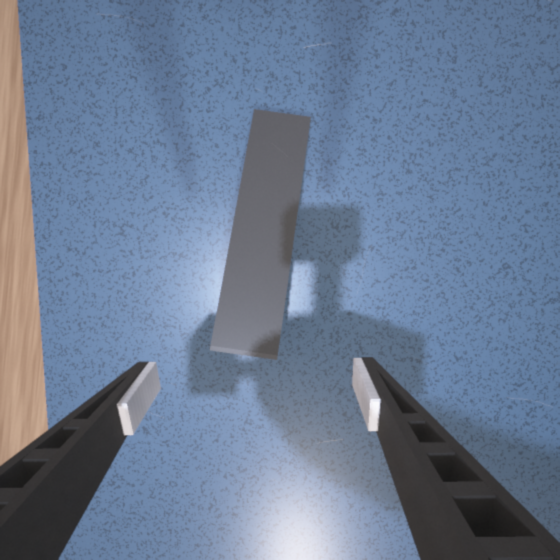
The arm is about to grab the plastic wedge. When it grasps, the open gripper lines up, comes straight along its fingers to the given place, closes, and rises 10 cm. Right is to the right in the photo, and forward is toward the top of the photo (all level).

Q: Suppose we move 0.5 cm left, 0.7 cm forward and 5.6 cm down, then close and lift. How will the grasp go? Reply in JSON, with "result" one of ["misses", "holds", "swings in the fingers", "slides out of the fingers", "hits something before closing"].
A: {"result": "holds"}

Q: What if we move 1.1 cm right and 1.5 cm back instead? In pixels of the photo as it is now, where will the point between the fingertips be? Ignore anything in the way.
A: [290, 420]

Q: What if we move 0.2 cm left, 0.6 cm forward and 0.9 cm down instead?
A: [251, 345]

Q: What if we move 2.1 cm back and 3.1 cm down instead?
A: [262, 395]

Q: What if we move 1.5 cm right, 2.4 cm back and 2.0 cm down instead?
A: [300, 416]
